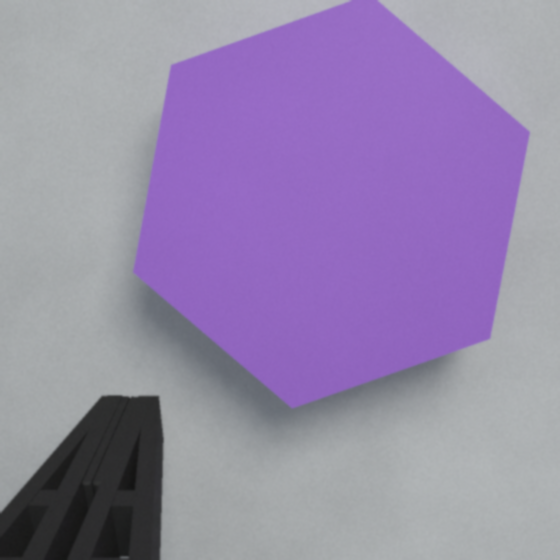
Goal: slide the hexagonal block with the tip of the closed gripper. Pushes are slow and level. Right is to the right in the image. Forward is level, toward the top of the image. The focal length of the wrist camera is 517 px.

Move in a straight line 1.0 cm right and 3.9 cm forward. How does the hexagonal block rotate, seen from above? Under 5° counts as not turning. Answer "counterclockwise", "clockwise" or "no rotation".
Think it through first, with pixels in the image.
The push goes from (133, 417) to (181, 235).
In the image, it goes mostly up.
The center of mass is at (327, 206).
The push's line passes left of the center of mass.
Pushing up, left of the center of mass, turns it clockwise.
Answer: clockwise
